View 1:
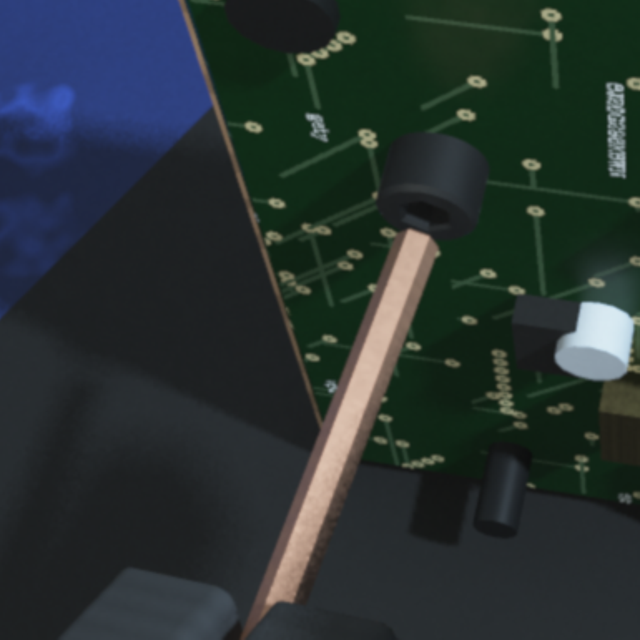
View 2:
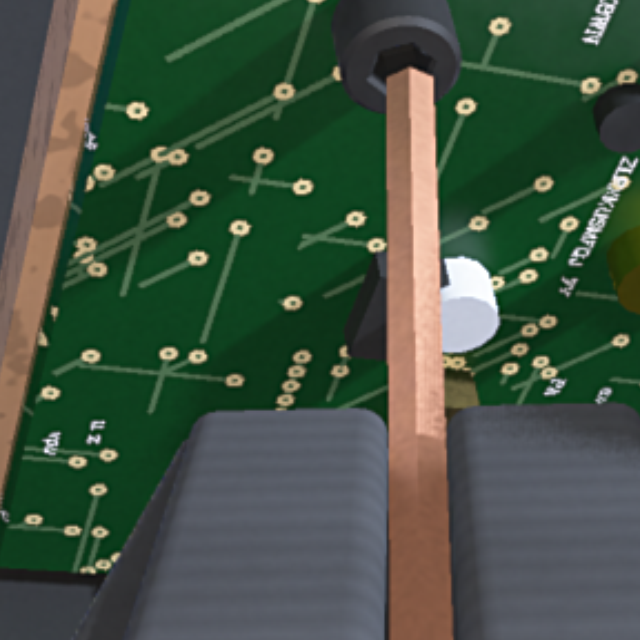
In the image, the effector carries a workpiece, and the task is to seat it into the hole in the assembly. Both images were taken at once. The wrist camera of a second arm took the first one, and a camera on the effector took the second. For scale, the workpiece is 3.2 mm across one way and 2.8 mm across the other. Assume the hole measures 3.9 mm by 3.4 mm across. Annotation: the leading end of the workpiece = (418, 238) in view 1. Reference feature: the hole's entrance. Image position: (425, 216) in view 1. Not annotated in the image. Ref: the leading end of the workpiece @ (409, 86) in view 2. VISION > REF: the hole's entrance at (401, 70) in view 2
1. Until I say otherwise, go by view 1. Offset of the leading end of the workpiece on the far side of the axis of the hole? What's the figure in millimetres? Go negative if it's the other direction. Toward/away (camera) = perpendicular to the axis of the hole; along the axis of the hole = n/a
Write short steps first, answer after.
View 1: tip at (418, 238), hole at (425, 216)
View 2: tip at (409, 86), hole at (401, 70)
Let g be the gap along the axis, d the offset away from view 1's camera, and s the offset to the right in view 1
s ≈ -0.1 mm
In view 1 it looks 1.7 mm out along the axis: 0.88 g + 0.48 d = 1.7
In view 2 it looks 0.3 mm across the axis (right is positive): -0.64 d + 0.77 s = 0.3
Solving: g = 2.3 mm, d = -0.6 mm
So: -0.6

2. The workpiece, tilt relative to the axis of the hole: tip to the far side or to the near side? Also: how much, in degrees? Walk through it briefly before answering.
If it were straight, the workpiece would be seen about 62° from end-on
It's seen about 67° from end-on
Its rear end leans 67 - 62 = 5° to the far side, so its tip points to the near side
So: 5° to the near side

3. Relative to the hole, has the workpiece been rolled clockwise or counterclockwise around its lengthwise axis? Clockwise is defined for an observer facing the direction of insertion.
counterclockwise

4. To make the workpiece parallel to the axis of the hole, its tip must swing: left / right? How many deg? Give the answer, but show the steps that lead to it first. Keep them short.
Tip at (418, 238)
20 mm back along its center line: (321, 495)
If it were straight, that would be at (353, 497)
The difference has a component of 31.8 px left
At about 14.9 px/mm, that's 31.8 / 14.9 = 2.1 mm
Its rear end leans asin(2.1 / 20) = 6° that way, so its tip points right
So: 6° left
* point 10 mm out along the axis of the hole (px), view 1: (394, 338)
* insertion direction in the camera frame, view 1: [0.19, -0.79, 0.58]
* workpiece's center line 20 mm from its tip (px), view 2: (414, 330)
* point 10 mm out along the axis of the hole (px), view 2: (426, 178)
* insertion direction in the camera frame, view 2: [-0.15, -0.72, 0.68]
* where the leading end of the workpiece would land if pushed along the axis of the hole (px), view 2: (404, 63)
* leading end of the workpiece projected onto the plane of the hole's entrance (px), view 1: (424, 212)

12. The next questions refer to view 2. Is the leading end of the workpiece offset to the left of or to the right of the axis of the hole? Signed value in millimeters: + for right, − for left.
0.3

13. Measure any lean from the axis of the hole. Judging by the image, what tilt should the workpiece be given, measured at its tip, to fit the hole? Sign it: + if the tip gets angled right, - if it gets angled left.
-8°
